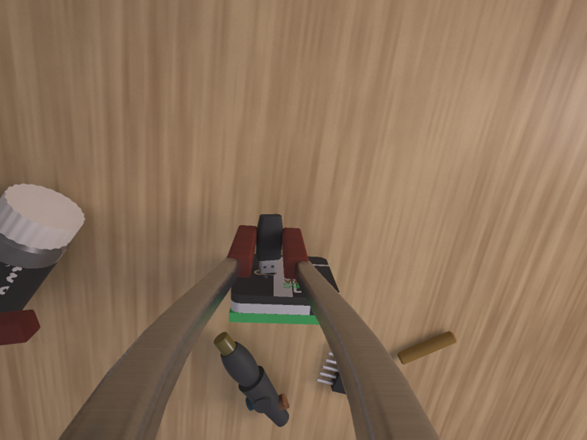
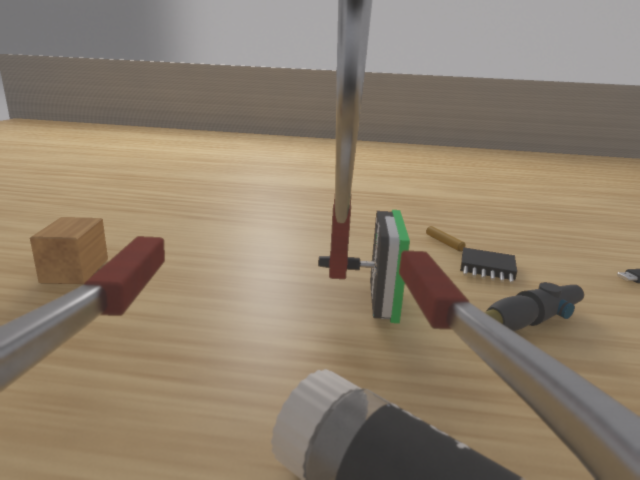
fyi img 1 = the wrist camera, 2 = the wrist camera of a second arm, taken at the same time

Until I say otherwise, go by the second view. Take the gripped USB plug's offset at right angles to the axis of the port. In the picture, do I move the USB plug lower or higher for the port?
Move it lower in the picture.
